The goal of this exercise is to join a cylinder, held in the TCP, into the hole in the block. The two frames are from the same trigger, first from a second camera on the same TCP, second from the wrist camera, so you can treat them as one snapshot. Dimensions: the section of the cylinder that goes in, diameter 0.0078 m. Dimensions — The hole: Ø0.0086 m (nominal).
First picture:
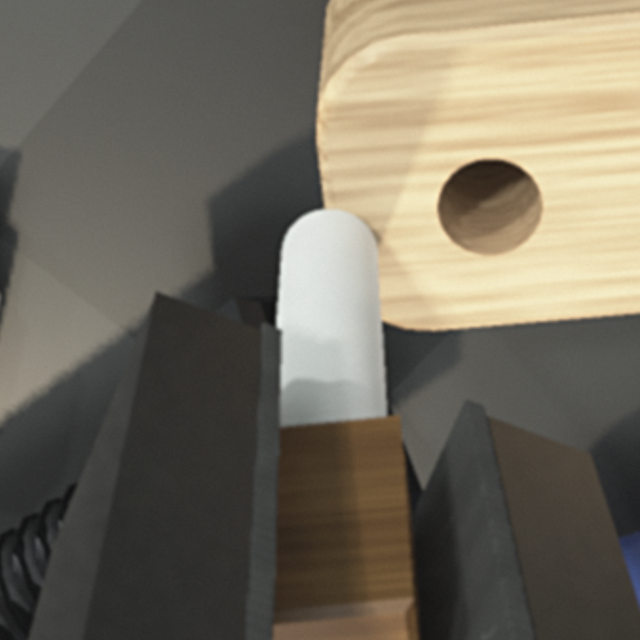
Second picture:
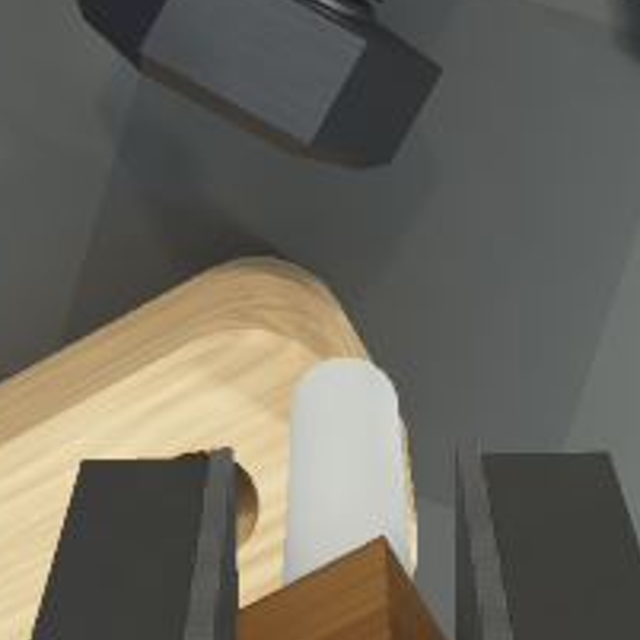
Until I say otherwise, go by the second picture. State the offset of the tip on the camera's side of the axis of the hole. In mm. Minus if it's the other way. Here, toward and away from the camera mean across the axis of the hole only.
9.2
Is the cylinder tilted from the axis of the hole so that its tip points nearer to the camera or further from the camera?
Nearer
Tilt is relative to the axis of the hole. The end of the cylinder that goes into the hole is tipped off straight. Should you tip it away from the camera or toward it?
away
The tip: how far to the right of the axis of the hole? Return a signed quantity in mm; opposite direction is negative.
9.8
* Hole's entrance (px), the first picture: x=489, y=207
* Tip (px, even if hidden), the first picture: x=329, y=251
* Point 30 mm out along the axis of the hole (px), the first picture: x=512, y=381
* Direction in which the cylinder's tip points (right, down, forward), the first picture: [0.02, -0.29, 0.96]
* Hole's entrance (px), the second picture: x=202, y=506
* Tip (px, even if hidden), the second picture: x=344, y=404
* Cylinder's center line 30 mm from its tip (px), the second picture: x=347, y=564
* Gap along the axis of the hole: 1.5 mm
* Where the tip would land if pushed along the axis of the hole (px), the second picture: x=344, y=399
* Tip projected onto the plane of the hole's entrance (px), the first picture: x=330, y=244
